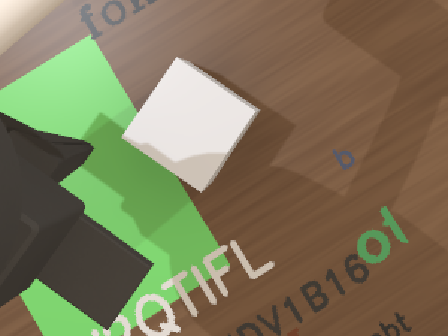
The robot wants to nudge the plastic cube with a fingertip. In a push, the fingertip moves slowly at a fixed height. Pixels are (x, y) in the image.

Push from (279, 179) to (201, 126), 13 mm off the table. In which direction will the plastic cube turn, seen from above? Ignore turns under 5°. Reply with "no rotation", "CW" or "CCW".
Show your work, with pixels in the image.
In the image, it goes mostly left.
The center of mass is at (194, 123).
The push's line passes through the center of mass.
Pushing left, through the center of mass, slides it with almost no turn.
Answer: no rotation
